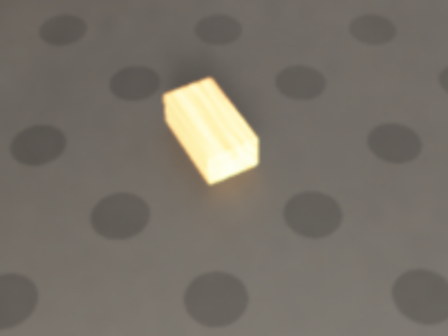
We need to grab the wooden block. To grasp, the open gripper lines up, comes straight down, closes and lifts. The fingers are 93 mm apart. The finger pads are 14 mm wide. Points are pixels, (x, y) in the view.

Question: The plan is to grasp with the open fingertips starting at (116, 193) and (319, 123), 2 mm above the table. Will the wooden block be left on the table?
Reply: No.
